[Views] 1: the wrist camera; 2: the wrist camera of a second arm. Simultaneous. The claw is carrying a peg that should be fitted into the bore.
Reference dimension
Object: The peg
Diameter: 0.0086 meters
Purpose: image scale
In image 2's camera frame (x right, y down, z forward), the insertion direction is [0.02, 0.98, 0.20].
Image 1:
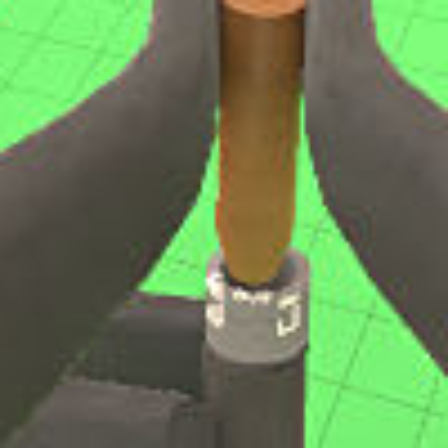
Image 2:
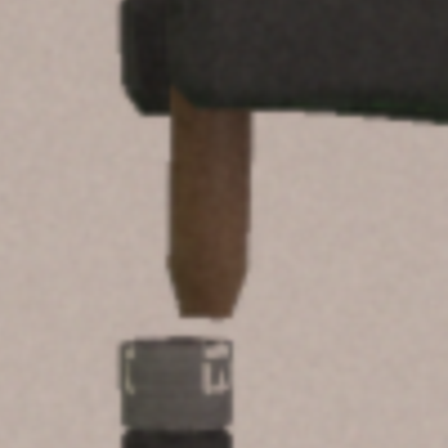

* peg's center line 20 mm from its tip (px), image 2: x=211, y=122
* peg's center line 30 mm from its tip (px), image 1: x=263, y=29
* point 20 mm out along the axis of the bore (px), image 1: x=262, y=114
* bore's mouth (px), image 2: x=175, y=342
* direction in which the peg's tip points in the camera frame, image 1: [-0.04, 0.90, 0.44]
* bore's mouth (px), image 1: x=258, y=269
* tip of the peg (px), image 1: x=253, y=268
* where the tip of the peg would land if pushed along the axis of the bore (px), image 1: x=252, y=286
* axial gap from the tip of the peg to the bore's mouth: 3 mm
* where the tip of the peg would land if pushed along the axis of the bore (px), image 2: x=206, y=341
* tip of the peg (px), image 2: x=206, y=317
